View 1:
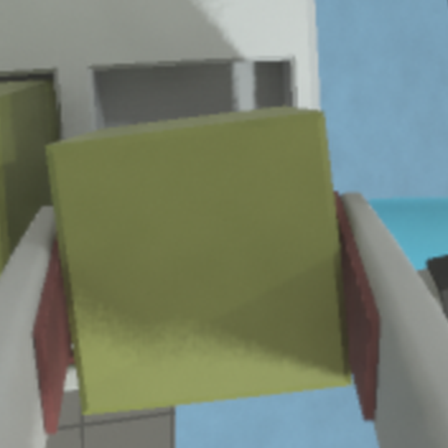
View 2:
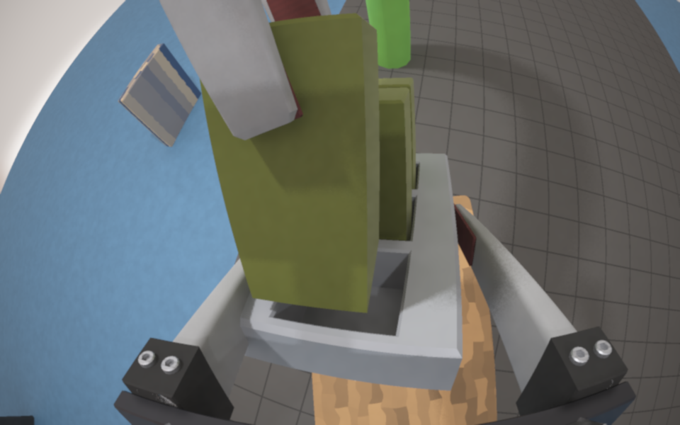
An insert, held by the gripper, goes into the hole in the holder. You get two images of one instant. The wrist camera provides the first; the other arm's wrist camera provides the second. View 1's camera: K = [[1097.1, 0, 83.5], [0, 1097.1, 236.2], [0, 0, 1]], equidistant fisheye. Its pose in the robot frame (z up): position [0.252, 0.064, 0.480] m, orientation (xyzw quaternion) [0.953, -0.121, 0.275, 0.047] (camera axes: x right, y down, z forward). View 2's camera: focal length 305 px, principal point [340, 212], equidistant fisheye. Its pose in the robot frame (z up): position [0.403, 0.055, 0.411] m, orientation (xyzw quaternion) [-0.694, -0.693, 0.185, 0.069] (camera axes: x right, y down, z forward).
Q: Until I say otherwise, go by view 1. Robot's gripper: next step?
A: Tilt the insert's rear end 3° toward the bottom of the picture, pivoting on its tip. Twist it 4° clockwise, as seen from its rear end. Shift the insert 0.1 cm to the left and 0.8 cm toward the top of the picture. Then guide it straight in.
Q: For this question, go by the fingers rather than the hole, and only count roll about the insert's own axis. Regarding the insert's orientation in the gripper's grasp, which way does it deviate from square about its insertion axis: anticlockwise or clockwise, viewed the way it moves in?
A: Anticlockwise
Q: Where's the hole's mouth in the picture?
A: [196, 163]
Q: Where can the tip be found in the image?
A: [203, 208]
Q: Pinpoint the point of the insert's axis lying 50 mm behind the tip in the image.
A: [202, 241]
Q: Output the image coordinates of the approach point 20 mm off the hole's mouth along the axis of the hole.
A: [197, 176]
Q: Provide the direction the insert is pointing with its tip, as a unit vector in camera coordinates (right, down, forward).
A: [0.11, -0.13, 0.99]
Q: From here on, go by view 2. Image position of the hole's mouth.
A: [346, 282]
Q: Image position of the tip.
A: [321, 270]
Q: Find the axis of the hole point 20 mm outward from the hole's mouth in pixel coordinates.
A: [340, 235]
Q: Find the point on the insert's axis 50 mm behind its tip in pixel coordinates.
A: [306, 126]
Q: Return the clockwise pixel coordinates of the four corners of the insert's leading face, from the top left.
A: [290, 238], [375, 244], [363, 312], [257, 298]
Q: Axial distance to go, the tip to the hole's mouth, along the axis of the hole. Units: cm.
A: 0.5 cm
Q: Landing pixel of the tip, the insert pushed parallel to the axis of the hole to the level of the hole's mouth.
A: [323, 281]
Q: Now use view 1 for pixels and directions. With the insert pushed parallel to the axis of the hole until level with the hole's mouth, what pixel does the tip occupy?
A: [203, 204]
